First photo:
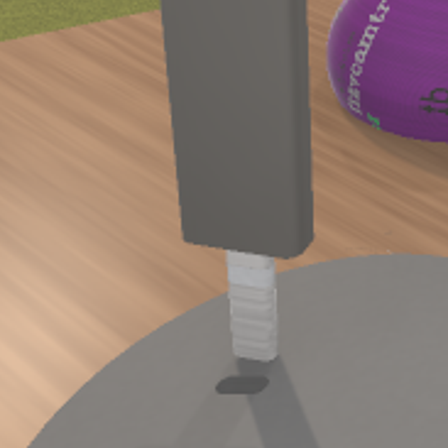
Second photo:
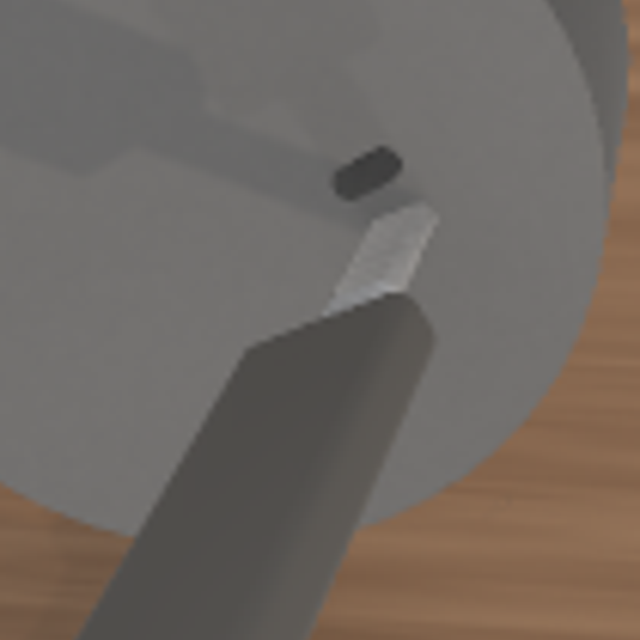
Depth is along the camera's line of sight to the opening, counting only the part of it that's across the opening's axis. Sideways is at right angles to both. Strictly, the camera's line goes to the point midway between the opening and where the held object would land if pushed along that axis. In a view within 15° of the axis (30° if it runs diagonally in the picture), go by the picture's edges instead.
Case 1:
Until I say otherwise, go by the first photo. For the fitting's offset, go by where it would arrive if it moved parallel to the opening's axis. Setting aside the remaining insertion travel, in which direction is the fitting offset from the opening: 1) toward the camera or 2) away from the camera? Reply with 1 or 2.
2
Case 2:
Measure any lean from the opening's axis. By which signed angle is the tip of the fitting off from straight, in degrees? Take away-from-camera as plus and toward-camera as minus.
+4°
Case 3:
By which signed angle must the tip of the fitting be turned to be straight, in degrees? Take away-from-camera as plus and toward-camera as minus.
-4°
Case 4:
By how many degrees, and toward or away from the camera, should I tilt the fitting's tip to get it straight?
4 degrees, toward the camera.
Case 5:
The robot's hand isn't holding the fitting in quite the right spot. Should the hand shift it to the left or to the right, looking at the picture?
It should shift it to the left.
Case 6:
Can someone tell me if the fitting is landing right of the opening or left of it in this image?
It's landing right of it.
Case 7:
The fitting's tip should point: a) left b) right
b
